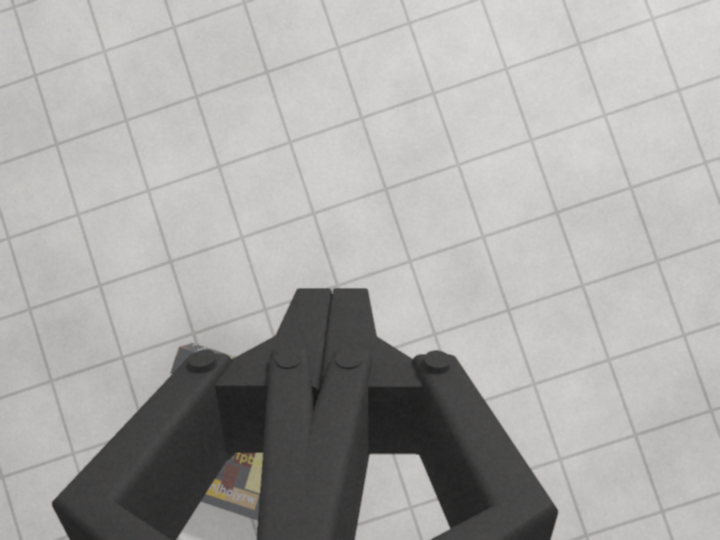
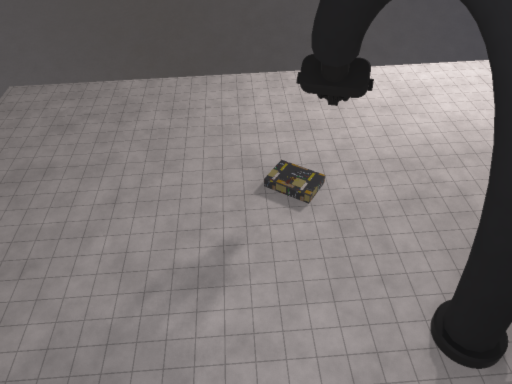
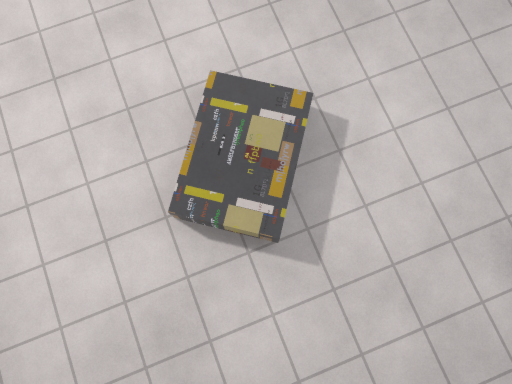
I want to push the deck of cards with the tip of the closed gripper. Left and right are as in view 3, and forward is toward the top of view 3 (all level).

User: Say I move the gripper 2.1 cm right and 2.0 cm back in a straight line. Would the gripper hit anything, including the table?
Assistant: No
